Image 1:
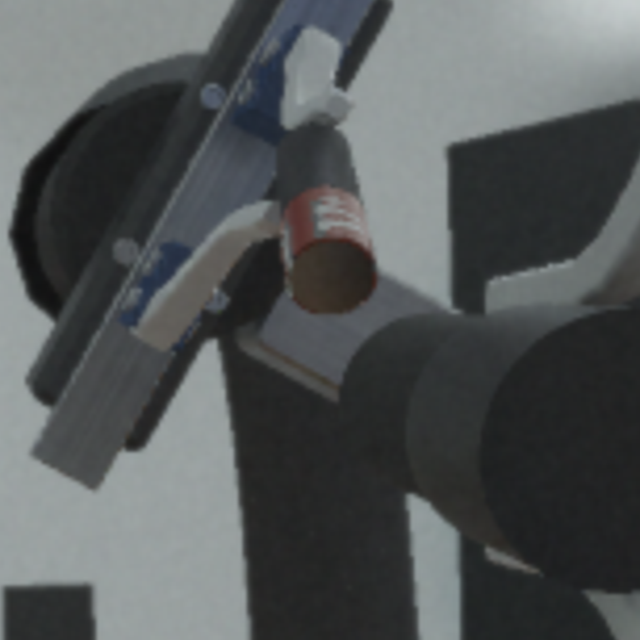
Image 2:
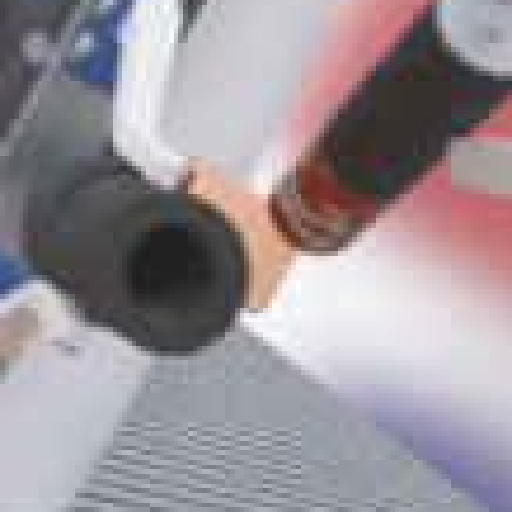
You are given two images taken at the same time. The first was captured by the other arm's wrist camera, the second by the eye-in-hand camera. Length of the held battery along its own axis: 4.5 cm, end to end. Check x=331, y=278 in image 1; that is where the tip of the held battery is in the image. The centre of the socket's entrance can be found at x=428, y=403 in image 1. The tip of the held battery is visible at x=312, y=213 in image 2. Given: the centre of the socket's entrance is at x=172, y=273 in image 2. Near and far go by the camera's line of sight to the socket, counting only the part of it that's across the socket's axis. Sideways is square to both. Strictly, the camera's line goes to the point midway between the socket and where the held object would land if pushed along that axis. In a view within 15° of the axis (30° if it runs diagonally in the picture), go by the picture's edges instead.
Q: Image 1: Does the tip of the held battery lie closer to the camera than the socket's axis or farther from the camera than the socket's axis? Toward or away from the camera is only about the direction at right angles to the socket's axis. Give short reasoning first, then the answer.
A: Tip at x=331, y=278, socket at x=428, y=403
Gap along the axis ≈ 12.5 mm
Pushed straight in, it lands at x=370, y=278
Its miss has a component of 79.0 px closer to the camera
Scale that way ≈ 9.23 px/mm
Offset = 79.0 / 9.23 = 8.6 mm
Final answer: closer

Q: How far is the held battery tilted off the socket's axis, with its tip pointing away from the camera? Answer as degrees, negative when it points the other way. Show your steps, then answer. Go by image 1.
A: Tip at x=331, y=278
30 mm back along its center line: x=317, y=188
If it were straight, that would be at x=260, y=277
The difference has a component of 35.0 px farther from the camera
At about 7.13 px/mm, that's 35.0 / 7.13 = 4.9 mm
Its tail end leans asin(4.9 / 30) = 9° that way, so its tip points closer to the camera
Final answer: -9

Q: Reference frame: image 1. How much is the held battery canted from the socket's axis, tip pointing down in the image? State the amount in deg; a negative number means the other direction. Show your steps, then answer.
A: Tip at x=331, y=278
30 mm back along its center line: x=317, y=188
If it were straight, that would be at x=260, y=277
The difference has a component of 94.0 px up in the image
At about 7.19 px/mm, that's 94.0 / 7.19 = 13.1 mm
Its tail end leans asin(13.1 / 30) = 26° that way, so its tip points down in the image
Final answer: 26

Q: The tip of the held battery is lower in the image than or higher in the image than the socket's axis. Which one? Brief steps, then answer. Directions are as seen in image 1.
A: Tip at x=331, y=278, socket at x=428, y=403
Gap along the axis ≈ 12.5 mm
Pushed straight in, it lands at x=370, y=278
Its miss has a component of 114.8 px up in the image
Scale that way ≈ 9.26 px/mm
Offset = 114.8 / 9.26 = 12.4 mm
Final answer: higher

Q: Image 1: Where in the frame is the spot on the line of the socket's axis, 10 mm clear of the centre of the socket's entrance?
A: x=393, y=394

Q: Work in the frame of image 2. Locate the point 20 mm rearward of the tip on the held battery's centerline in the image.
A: x=382, y=140

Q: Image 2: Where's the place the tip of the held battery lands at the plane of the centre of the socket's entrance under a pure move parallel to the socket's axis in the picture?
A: x=271, y=202

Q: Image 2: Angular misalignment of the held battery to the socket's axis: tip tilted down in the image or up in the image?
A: down
